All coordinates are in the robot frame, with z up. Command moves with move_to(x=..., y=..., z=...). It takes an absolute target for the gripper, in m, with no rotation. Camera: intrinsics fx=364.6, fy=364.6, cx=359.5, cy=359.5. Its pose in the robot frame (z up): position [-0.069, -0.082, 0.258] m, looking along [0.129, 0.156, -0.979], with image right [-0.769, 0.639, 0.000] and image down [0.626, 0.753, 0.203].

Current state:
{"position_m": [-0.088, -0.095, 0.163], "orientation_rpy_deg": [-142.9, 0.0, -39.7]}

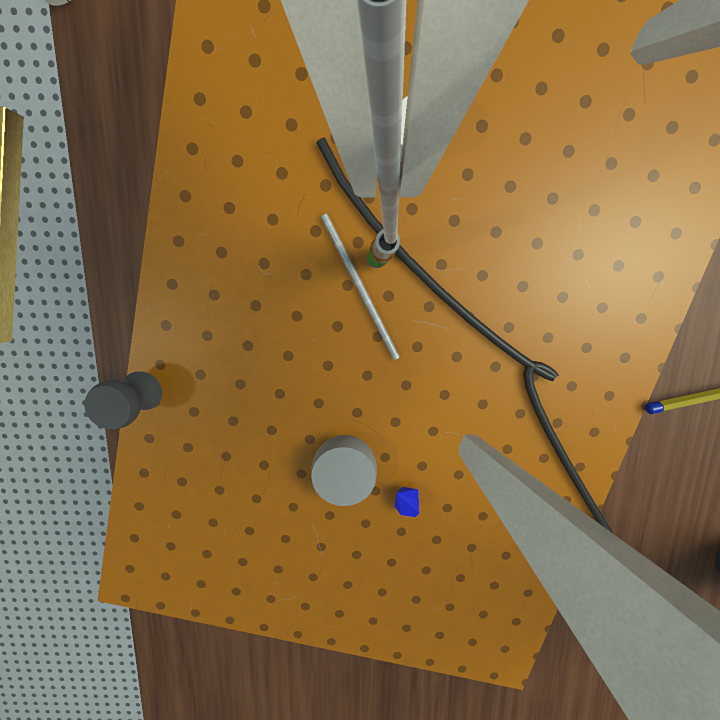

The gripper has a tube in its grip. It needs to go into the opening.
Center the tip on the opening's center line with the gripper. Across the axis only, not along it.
move_to(x=-0.088, y=-0.095, z=0.163)
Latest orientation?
[-142.9, 0.0, -39.7]
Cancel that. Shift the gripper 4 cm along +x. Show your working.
Now at [-0.088, -0.095, 0.163]
Move by [0.040, 0.000, 0.000]
x: -0.088 + 0.040 = -0.048
y: -0.095 + 0.000 = -0.095
z: 0.163 + 0.000 = 0.163
Final answer: move_to(x=-0.048, y=-0.095, z=0.163)
